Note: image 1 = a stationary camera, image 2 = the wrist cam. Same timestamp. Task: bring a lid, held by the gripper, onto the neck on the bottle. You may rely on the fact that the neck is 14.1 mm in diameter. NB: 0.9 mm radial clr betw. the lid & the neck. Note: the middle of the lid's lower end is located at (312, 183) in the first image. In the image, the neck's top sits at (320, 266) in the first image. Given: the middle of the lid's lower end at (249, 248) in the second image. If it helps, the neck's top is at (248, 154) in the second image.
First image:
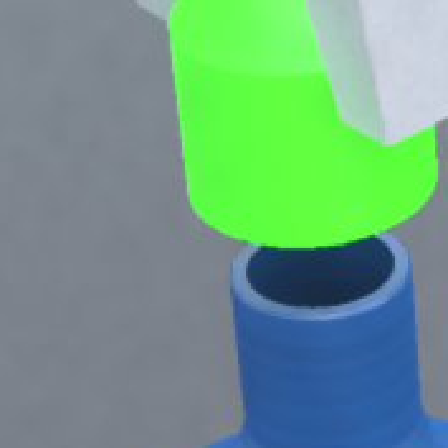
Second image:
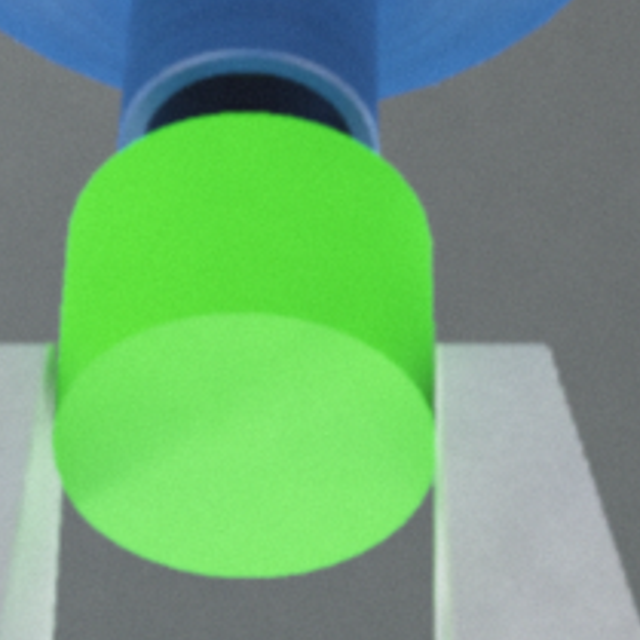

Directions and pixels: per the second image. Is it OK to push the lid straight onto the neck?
Yes. It's lined up and straight, so slide it straight on.
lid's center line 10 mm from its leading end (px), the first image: (302, 66)
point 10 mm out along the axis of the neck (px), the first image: (310, 154)
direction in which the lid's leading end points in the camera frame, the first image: [0.07, 0.78, 0.62]
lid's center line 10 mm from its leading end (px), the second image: (246, 385)
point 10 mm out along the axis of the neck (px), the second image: (244, 282)
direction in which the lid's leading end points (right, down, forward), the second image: [-0.01, -0.74, 0.67]
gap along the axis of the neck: 7.3 mm
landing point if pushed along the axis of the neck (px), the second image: (252, 156)
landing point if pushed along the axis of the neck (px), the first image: (319, 264)
